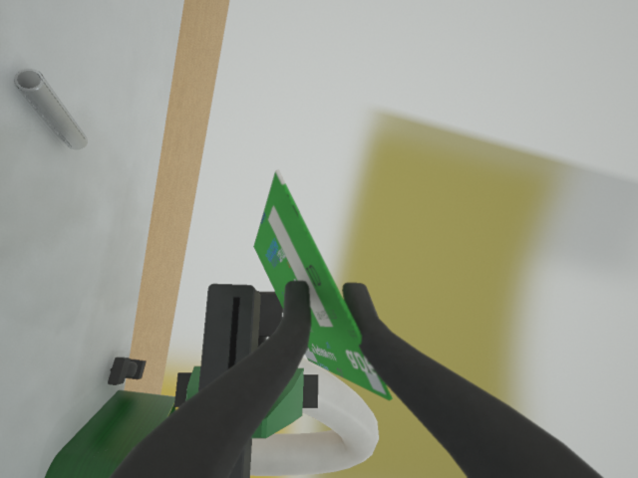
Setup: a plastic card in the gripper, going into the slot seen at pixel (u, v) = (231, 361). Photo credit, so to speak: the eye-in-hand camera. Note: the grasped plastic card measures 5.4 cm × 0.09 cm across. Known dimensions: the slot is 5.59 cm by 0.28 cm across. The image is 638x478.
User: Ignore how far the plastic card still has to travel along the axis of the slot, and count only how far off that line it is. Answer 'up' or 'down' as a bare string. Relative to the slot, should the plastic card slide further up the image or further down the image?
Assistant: down

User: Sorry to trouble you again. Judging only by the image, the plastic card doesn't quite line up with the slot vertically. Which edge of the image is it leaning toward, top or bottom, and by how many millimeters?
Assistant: Top, 25.0 mm

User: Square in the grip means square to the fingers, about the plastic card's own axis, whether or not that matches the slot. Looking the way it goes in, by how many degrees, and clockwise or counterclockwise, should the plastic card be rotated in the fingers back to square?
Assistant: It should be rotated 28.6° clockwise back to square.

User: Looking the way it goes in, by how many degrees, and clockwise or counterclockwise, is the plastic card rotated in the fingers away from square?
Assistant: It's rotated 28.6° counterclockwise away from square.

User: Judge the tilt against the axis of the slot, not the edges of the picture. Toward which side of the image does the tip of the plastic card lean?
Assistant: Left

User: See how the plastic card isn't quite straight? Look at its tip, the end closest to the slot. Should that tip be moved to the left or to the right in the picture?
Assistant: Right

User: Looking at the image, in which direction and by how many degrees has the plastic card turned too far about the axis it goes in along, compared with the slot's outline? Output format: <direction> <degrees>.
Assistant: counterclockwise 28.6

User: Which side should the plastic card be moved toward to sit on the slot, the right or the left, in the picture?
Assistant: left
